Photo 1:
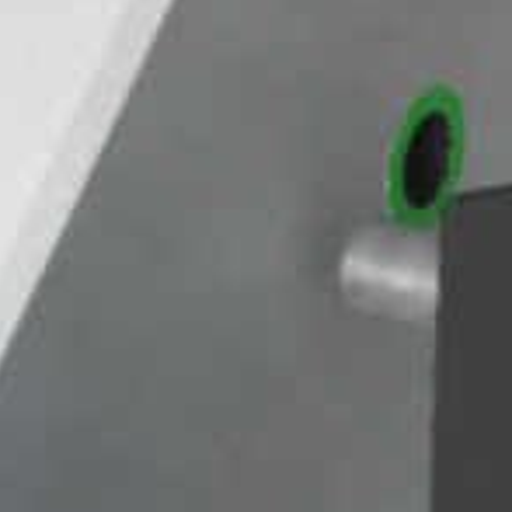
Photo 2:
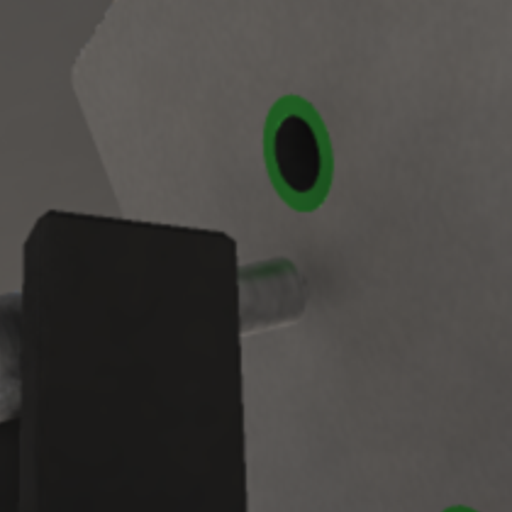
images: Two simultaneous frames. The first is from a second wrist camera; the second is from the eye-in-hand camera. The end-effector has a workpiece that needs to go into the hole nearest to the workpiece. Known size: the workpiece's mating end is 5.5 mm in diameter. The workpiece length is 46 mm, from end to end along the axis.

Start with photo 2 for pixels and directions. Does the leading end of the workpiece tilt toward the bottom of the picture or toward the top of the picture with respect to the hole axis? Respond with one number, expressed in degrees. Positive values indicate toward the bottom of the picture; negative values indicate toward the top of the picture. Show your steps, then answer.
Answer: Leading end at [293, 288]
20 mm back along its center line: [72, 341]
If it were straight, that would be at [73, 342]
The difference has a component of 1.0 px toward the top of the picture
At about 13.36 px/mm, that's 1.0 / 13.36 = 0.1 mm
Its tail end leans asin(0.1 / 20) = 0° that way
=> 0

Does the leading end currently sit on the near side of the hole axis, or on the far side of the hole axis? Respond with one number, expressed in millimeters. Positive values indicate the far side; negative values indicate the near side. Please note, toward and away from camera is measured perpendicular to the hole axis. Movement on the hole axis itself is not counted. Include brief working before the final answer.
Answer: Photo 2: leading end at [293, 288], hole at [297, 153]
Photo 1: leading end at [355, 257], hole at [427, 160]
Let g be the gap along the axis, d the offset away from photo 2's camera, and s the offset downward in photo 2
s ≈ 10.3 mm
In photo 2 it looks 2.2 mm out along the axis: 0.83 g + 0.56 d - 0.03 s = 2.2
In photo 1 it looks -2.7 mm out along the axis: 0.89 g - 0.36 d - 0.3 s = -2.7
Solving: g = 1.4 mm, d = 2.4 mm
=> 2.4
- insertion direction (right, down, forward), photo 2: [0.89, -0.21, 0.40]
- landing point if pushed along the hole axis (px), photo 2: [307, 284]
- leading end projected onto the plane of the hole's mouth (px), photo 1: [335, 252]

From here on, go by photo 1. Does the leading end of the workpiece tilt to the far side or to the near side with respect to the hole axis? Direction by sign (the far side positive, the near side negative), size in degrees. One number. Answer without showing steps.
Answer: 0

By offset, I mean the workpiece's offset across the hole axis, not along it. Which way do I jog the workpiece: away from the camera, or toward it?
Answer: away

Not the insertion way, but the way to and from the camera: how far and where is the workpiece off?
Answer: 8.3 mm too close to the camera
